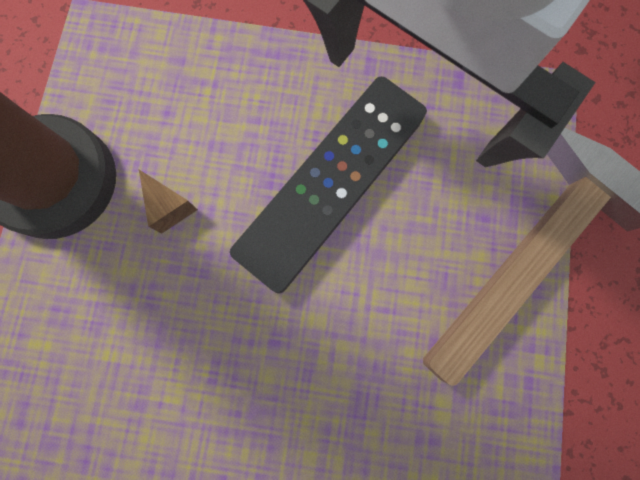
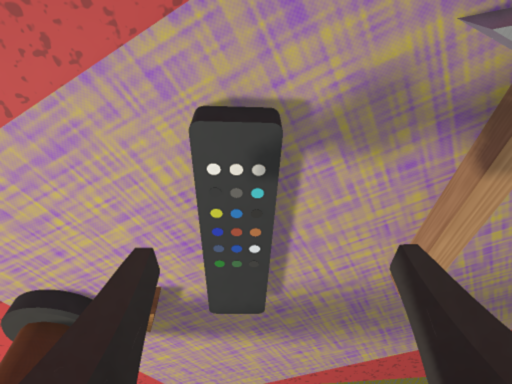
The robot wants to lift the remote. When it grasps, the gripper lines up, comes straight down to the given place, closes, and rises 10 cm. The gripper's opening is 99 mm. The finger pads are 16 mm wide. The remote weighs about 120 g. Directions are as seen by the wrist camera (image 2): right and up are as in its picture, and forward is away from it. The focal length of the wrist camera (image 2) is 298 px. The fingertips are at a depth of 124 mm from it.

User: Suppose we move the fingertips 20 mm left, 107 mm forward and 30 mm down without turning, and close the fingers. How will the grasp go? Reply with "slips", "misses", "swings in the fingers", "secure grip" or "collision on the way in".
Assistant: secure grip

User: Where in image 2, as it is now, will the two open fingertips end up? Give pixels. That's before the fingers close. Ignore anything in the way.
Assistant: (176, 266) and (304, 264)
